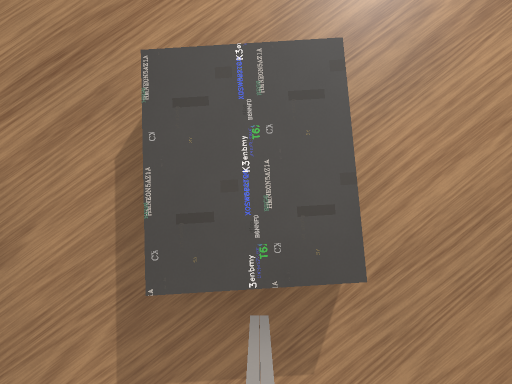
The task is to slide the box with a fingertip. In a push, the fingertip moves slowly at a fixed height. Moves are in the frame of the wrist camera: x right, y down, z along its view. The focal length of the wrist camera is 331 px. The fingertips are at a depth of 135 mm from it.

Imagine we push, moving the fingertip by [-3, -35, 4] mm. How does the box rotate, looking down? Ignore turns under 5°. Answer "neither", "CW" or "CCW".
neither

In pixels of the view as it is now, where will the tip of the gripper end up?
[252, 254]

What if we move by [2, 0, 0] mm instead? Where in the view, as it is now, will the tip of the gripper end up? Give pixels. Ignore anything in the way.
[263, 341]

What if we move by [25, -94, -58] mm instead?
[370, 53]
